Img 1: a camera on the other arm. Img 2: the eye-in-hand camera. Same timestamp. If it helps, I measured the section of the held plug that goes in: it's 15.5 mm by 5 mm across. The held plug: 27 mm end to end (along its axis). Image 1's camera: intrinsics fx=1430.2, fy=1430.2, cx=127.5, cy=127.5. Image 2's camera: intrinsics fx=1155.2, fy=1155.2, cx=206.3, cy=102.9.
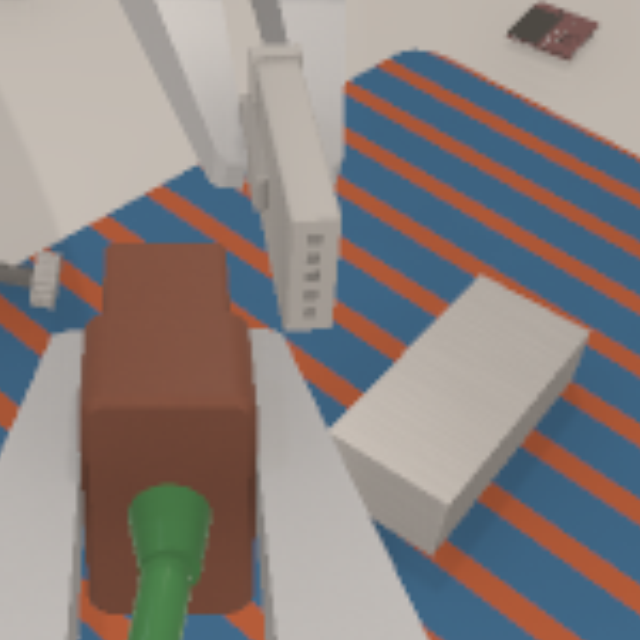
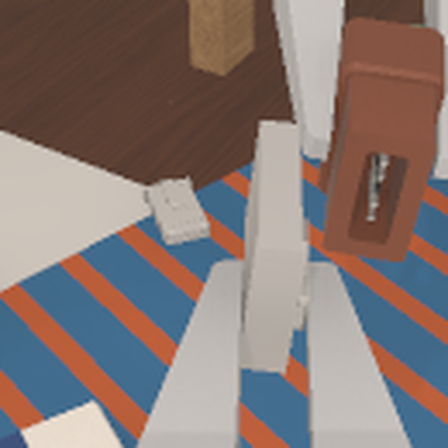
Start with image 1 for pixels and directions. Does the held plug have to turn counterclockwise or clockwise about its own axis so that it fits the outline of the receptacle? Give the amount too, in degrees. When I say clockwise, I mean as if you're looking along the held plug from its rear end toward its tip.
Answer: 0.2° counterclockwise
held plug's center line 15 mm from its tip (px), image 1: (288, 177)

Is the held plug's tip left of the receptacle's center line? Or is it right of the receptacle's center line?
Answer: right

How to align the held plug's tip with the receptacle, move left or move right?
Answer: left

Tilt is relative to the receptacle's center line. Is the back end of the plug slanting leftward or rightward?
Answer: It slants leftward.
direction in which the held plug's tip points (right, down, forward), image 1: [0.06, 0.62, -0.78]

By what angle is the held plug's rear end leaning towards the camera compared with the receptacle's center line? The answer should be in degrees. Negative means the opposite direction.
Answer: +9.2

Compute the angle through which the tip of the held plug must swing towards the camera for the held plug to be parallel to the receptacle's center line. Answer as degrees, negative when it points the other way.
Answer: +9.2
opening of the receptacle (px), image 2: (377, 199)
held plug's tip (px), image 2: (271, 172)
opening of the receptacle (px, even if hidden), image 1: (166, 335)
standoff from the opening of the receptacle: 3.0 mm

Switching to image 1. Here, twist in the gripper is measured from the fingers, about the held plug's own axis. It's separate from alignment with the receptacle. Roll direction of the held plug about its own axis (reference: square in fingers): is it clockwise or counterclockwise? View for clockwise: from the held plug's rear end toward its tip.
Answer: clockwise
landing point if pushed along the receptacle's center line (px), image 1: (315, 295)
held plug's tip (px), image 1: (312, 277)

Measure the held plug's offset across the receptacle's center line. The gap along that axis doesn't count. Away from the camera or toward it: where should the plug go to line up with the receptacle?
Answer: Away from it

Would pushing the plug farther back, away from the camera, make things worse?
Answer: No
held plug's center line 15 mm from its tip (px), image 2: (271, 243)
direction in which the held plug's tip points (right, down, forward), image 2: [0.05, -0.50, 0.86]
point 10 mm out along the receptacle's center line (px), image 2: (375, 254)
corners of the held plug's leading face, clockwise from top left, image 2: (260, 118), (300, 123), (282, 223), (245, 218)
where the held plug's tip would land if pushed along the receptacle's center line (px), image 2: (274, 156)
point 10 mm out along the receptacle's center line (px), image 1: (165, 275)
